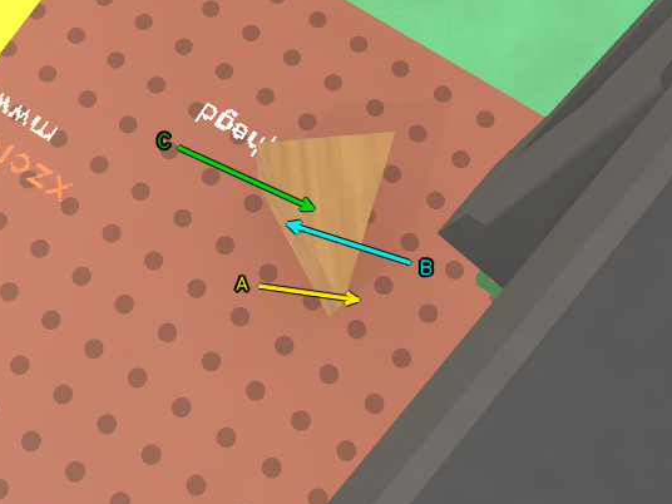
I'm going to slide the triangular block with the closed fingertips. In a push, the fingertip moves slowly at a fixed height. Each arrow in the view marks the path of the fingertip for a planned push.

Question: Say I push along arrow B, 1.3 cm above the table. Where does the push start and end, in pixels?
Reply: From (409, 262) to (288, 224)

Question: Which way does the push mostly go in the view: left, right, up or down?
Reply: left

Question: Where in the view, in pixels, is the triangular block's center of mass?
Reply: (324, 209)

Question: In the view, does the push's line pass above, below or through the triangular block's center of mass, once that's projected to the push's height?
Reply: Below it

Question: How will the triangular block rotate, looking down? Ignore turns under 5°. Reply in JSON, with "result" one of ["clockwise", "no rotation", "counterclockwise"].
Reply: {"result": "clockwise"}
